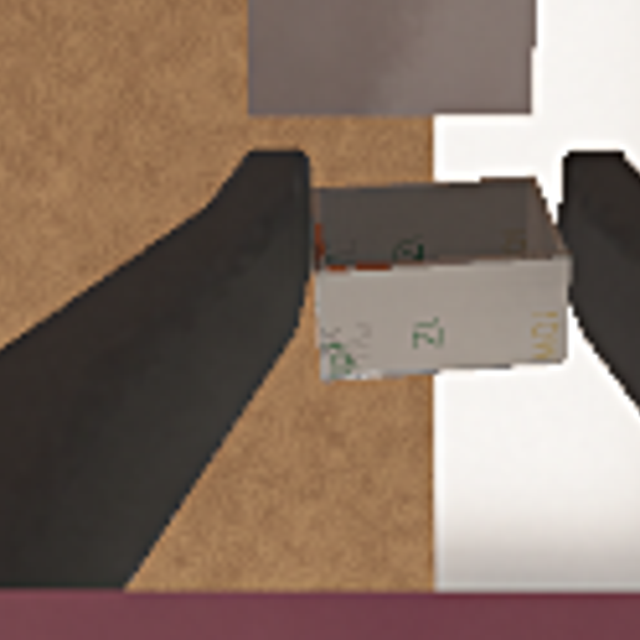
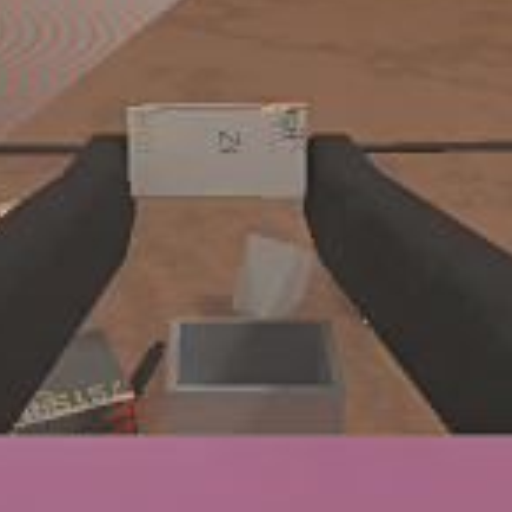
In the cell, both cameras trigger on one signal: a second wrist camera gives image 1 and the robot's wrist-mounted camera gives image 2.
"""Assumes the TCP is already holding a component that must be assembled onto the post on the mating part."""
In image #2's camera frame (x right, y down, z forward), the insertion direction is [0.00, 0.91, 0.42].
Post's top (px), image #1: (393, 111)
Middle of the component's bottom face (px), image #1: (433, 219)
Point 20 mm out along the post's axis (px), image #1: (393, 288)
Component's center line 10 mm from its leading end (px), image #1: (433, 282)
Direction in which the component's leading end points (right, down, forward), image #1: [-0.01, -0.89, -0.45]
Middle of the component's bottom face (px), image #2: (222, 190)
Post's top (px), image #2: (252, 352)
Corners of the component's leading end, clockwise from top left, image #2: (129, 197), (150, 183), (305, 184), (305, 198)
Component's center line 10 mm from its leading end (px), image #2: (221, 140)
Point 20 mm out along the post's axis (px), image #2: (255, 254)
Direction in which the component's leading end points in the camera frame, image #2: [0.01, 1.00, 0.07]
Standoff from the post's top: 16.3 mm
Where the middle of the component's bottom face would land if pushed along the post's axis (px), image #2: (221, 260)
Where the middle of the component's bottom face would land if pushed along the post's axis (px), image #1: (433, 99)
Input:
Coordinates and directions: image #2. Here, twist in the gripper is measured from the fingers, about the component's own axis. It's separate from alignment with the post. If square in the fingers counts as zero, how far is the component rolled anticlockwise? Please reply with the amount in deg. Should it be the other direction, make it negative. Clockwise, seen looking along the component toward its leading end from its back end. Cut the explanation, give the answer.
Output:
-6
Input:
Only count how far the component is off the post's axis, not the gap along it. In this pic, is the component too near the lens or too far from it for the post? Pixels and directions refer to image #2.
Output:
Too far
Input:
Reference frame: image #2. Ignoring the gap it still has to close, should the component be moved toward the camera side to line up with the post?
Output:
Yes
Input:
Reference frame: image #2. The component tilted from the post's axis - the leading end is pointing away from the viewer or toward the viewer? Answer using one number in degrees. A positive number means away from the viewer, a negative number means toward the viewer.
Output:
-21
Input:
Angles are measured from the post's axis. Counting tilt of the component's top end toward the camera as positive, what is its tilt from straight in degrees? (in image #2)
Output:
-21°
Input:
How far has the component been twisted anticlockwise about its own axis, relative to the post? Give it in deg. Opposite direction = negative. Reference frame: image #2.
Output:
-6
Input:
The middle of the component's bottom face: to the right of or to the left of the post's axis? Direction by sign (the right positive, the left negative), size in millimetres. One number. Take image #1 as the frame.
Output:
5.0
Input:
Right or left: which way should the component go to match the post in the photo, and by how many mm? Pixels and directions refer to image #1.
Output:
Left, 5.0 mm
